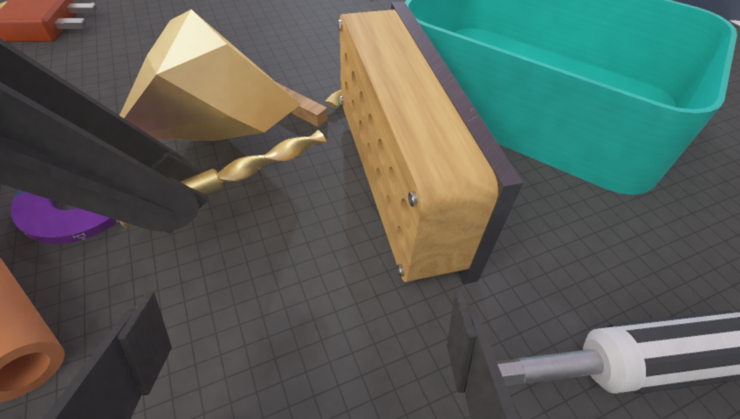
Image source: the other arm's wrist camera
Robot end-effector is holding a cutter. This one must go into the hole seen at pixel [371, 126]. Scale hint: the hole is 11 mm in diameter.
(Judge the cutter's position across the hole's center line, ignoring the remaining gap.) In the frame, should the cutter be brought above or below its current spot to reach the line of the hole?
Above

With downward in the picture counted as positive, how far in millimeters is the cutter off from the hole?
+1.2 mm

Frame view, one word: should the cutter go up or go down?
up

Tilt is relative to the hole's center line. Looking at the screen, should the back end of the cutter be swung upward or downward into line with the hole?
upward

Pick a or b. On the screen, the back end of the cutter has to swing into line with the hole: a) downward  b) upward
b

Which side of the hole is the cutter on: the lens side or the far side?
the far side

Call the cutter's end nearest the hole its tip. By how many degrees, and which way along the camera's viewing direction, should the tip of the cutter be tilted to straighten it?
13.1° toward the camera

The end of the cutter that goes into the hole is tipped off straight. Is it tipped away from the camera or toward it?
away

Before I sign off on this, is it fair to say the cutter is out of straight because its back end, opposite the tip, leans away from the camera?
No
